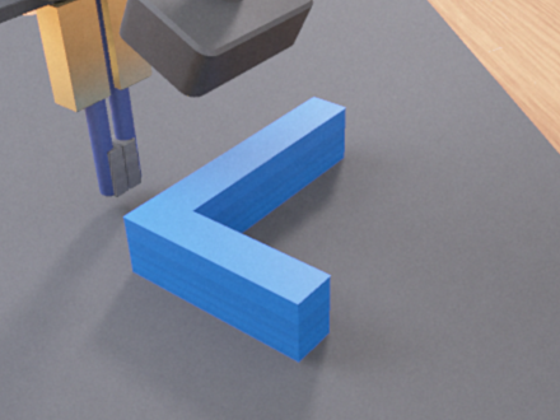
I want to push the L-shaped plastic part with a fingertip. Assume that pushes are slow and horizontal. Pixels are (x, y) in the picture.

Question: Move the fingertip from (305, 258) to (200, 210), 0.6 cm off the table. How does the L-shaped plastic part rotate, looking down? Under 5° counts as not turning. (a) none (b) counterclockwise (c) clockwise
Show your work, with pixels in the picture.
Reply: In the picture, it goes mostly left.
The center of mass is at (245, 214). Projected to the push's height, it's at (246, 230).
The push's line passes through the center of mass.
Pushing left, through the center of mass, slides it with almost no turn.
Answer: a
